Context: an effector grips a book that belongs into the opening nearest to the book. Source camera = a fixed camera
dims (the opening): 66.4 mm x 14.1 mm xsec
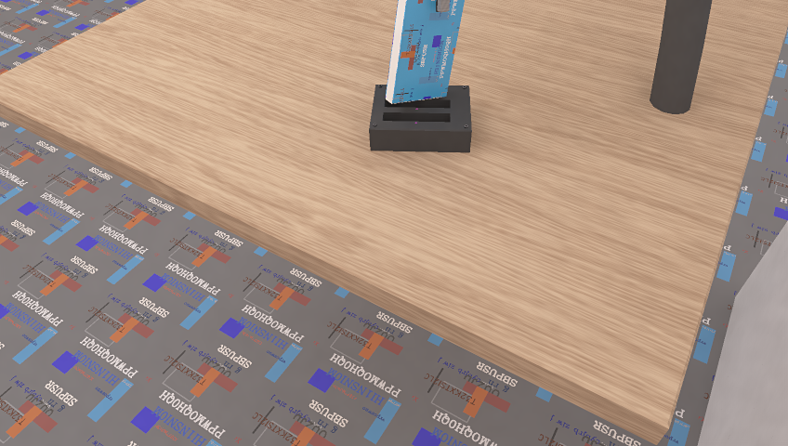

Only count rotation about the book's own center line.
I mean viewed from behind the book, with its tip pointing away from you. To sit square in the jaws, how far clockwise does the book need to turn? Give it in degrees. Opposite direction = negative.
0
